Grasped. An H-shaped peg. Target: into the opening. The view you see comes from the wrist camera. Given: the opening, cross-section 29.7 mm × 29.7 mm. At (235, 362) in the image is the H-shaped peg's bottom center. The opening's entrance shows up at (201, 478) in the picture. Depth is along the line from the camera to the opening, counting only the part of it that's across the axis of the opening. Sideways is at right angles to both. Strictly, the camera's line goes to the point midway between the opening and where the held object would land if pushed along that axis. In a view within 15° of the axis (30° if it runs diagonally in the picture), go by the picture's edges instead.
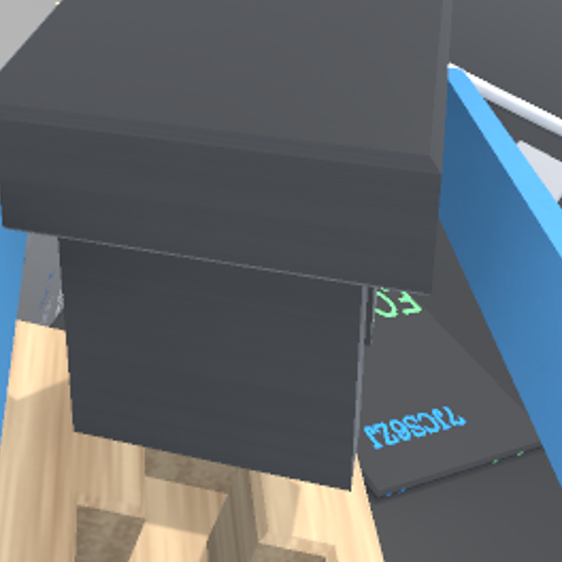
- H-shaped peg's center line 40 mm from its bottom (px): (235, 52)
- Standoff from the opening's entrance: 15.9 mm
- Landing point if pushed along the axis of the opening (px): (193, 459)
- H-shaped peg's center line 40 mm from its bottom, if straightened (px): (361, 67)
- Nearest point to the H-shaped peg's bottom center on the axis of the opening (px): (244, 380)
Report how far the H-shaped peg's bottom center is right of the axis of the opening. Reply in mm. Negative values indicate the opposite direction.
-1.7
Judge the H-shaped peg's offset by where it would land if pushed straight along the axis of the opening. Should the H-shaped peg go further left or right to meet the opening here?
right
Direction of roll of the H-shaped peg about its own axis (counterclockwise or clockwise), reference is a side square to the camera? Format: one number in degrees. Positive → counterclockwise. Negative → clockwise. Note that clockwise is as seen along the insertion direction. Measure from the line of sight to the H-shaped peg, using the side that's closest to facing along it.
-12
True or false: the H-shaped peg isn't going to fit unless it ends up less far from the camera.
True
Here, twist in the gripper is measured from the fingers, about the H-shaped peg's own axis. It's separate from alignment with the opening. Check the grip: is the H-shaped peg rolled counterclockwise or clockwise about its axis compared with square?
Clockwise
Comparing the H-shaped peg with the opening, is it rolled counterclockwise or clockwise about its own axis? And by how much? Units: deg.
Clockwise, 17°
